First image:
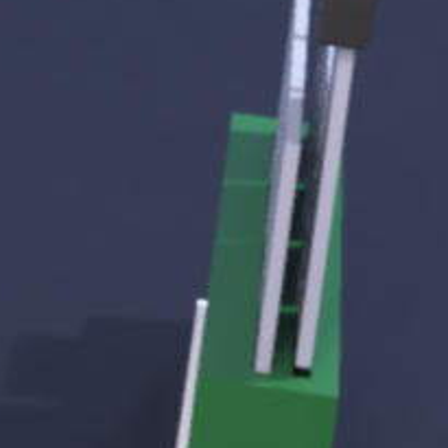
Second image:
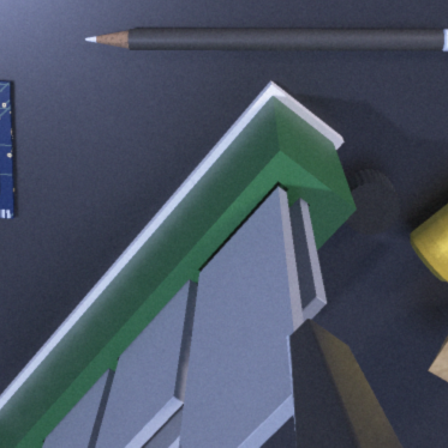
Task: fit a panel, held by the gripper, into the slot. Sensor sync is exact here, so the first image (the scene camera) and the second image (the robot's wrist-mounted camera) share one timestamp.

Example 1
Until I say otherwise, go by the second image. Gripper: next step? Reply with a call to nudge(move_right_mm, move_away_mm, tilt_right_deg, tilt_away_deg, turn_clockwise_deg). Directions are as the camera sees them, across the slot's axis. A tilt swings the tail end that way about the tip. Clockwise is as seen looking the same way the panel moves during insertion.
nudge(0.1, 0.0, 0, 0, 0)
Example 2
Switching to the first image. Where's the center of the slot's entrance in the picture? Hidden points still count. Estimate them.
(303, 343)
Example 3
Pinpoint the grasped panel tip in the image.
(304, 335)
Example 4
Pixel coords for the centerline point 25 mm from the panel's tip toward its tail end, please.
(319, 230)
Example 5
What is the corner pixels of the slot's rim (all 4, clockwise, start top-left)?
(295, 310), (313, 313), (311, 379), (291, 376)
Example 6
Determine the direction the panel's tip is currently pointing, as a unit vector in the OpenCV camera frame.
[-0.09, 0.96, 0.27]
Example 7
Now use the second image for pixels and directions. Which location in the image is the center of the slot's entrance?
(242, 230)
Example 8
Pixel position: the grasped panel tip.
(242, 233)
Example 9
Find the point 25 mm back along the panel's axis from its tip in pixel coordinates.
(241, 277)
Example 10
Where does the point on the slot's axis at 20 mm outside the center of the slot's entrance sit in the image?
(242, 264)
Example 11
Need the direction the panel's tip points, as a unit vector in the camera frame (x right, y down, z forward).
[0.00, -0.31, 0.95]
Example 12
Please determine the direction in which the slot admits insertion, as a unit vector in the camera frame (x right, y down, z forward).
[0.00, -0.31, 0.95]
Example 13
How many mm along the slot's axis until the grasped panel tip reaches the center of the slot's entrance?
2.1 mm
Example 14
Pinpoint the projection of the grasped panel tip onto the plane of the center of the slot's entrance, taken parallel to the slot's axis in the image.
(242, 230)
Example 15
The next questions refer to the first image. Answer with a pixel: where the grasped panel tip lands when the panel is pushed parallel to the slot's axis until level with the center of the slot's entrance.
(303, 343)
